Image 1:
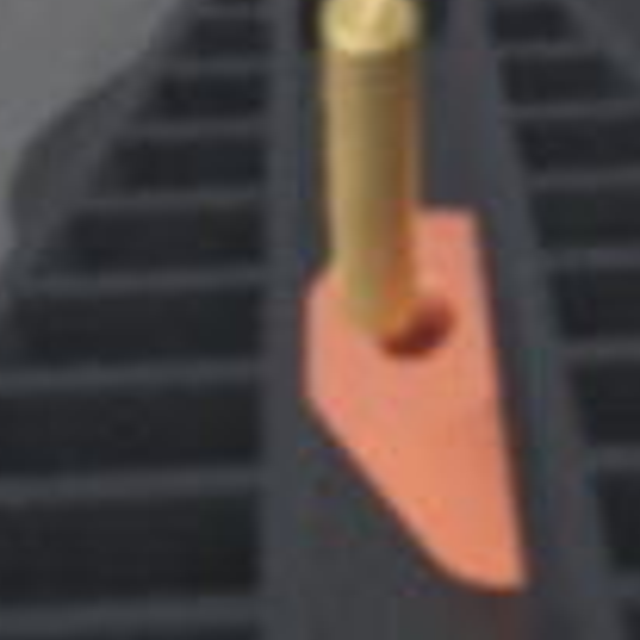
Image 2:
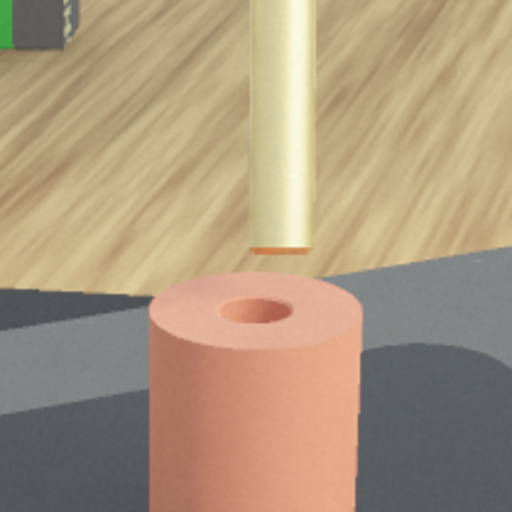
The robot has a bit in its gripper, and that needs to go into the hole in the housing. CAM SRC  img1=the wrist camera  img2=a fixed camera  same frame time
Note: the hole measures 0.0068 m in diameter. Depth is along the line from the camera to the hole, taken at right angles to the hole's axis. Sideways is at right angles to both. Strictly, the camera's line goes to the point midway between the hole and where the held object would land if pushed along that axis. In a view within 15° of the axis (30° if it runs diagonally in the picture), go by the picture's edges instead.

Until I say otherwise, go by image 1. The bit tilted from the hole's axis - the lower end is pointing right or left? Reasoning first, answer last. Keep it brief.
Lower end at (378, 309)
30 mm back along its center line: (370, 53)
If it were straight, that would be at (209, 77)
The difference has a component of 143.7 px right
At about 14.78 px/mm, that's 143.7 / 14.78 = 9.7 mm
Its upper end leans asin(9.7 / 30) = 19° that way, so its lower end points left
Answer: left

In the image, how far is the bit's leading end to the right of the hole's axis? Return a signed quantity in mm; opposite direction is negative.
-1.7

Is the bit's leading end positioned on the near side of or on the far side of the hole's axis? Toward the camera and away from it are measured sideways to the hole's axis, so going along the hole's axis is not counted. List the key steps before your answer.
Image 1: lower end at (378, 309), hole at (415, 321)
Image 2: lower end at (280, 254), hole at (254, 309)
Let g be the gap along the axis, d the offset away from image 1's camera, and s the offset to the right in image 1
s ≈ -1.7 mm
In image 1 it looks 2.4 mm out along the axis: 0.64 g + 0.77 d = 2.4
In image 2 it looks 5.1 mm out along the axis: 0.93 g - 0.18 d + 0.32 s = 5.1
Solving: g = 5.7 mm, d = -1.7 mm
Answer: near side

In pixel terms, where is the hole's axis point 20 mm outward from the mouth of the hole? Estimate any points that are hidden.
(312, 177)

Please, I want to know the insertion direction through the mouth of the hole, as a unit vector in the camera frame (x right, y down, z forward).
[0.38, 0.63, 0.68]

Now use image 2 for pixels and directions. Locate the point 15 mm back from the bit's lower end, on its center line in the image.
(282, 92)

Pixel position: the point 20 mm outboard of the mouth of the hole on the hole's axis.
(258, 104)

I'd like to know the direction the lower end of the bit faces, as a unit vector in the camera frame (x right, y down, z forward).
[0.00, 1.00, 0.06]

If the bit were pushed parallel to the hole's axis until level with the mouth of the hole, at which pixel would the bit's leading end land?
(279, 312)

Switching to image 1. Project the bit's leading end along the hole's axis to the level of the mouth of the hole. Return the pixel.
(406, 348)
